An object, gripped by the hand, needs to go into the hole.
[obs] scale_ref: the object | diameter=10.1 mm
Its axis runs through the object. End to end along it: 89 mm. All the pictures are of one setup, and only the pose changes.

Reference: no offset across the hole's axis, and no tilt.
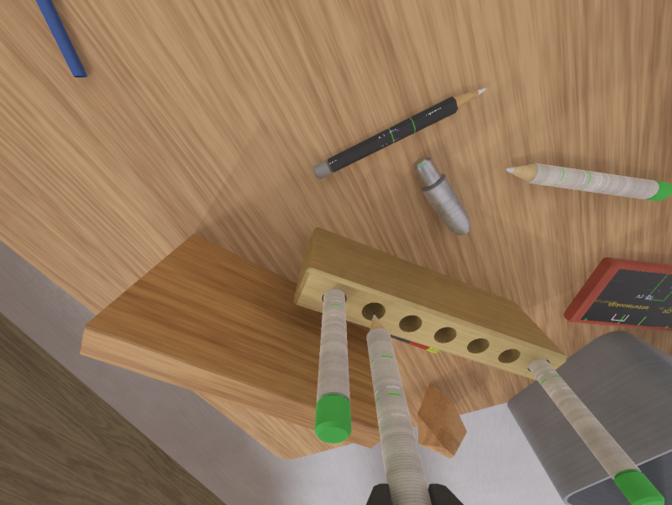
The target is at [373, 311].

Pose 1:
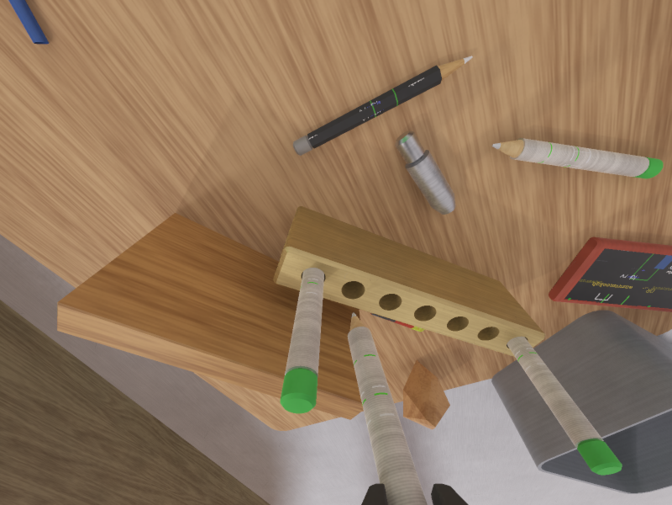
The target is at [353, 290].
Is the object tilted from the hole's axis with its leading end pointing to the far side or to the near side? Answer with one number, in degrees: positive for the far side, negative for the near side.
1

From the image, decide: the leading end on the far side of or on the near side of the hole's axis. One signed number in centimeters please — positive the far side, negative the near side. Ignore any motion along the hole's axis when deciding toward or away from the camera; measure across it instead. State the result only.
0.62
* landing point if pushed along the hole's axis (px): [352, 299]

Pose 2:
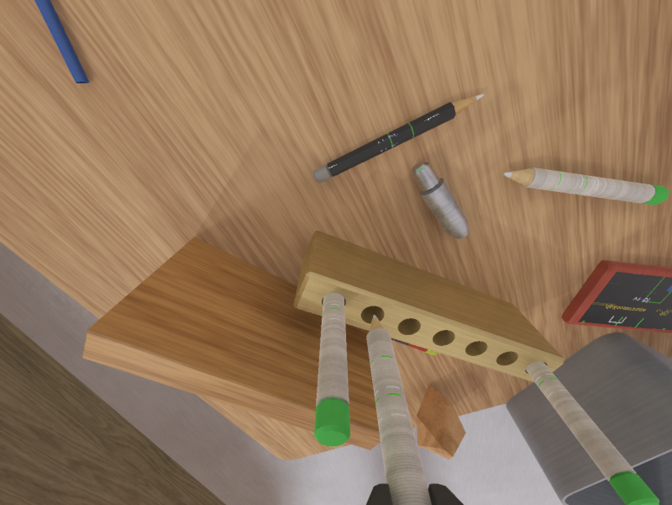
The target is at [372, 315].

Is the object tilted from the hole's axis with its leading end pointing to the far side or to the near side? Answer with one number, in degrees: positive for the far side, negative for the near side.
0

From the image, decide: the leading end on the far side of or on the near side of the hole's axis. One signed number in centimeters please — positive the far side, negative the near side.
-0.22
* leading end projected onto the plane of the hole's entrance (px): [373, 311]

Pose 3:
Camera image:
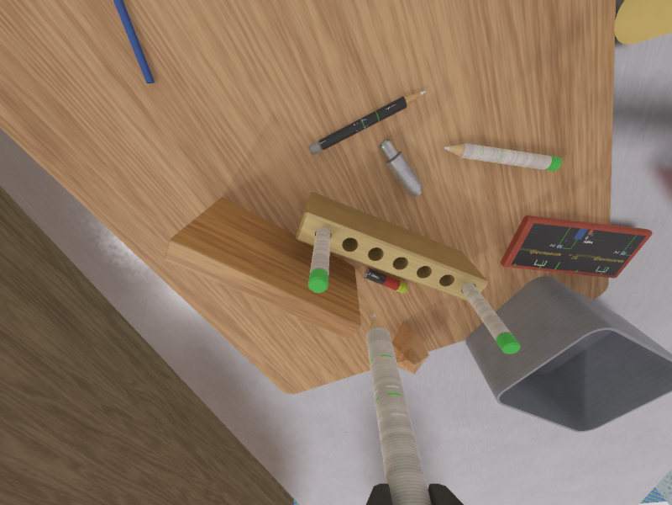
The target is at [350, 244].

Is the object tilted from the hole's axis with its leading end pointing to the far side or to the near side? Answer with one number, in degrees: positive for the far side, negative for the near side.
1
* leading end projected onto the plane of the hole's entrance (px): [361, 244]

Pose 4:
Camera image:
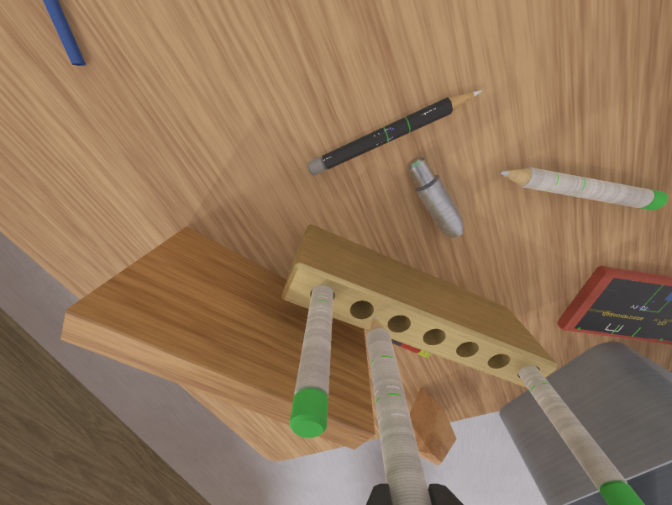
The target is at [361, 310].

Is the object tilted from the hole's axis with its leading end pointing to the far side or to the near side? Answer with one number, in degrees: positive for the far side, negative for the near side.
-1

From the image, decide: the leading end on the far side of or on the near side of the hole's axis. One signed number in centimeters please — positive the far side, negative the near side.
0.25
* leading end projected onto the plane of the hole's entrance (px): [373, 312]

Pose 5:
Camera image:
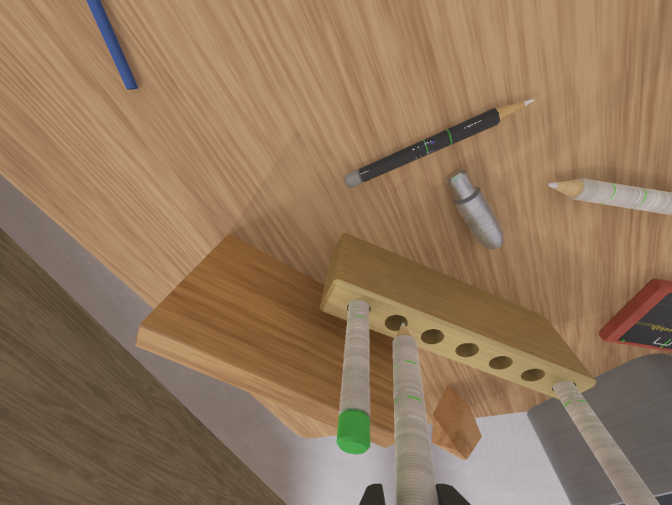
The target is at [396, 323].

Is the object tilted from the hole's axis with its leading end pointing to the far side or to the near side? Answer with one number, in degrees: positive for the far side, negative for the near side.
8

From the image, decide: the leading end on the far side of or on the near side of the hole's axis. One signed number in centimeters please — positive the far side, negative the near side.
-0.29
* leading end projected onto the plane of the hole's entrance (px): [402, 318]

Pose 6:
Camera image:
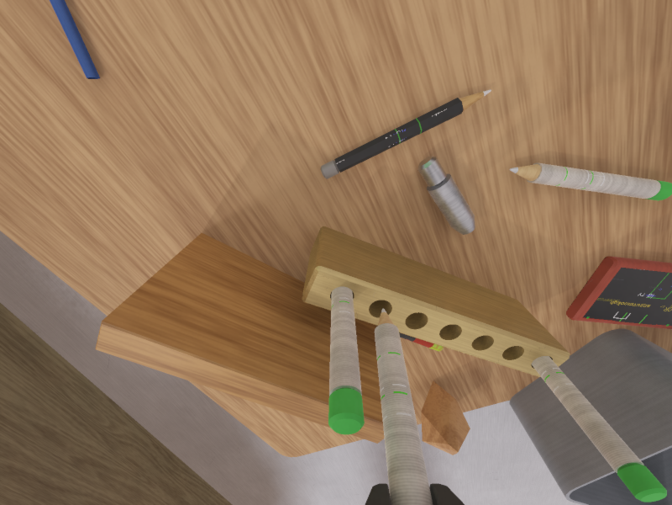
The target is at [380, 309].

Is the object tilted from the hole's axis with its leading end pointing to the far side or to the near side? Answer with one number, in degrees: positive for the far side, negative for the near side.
-3

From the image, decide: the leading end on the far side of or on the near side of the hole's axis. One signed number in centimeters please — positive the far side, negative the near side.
-0.43
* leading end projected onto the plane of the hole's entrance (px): [381, 301]
